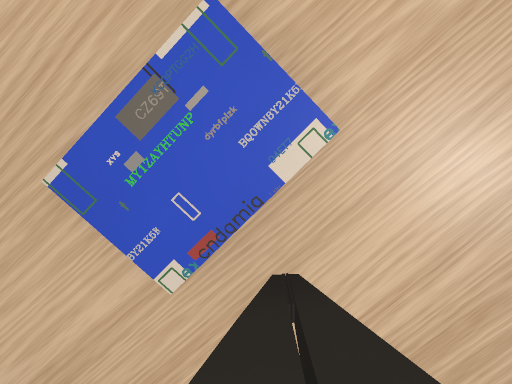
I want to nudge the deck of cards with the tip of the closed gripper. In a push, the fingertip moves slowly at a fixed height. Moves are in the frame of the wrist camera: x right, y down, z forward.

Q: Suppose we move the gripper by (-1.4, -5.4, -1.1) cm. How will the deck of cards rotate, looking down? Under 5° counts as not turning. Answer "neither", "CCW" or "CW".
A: CCW
